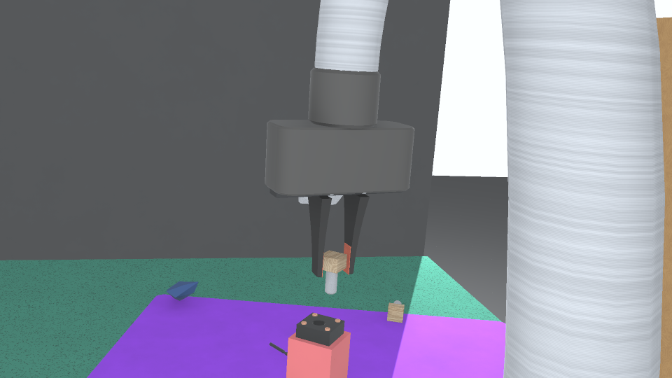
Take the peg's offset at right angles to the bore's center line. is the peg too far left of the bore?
no
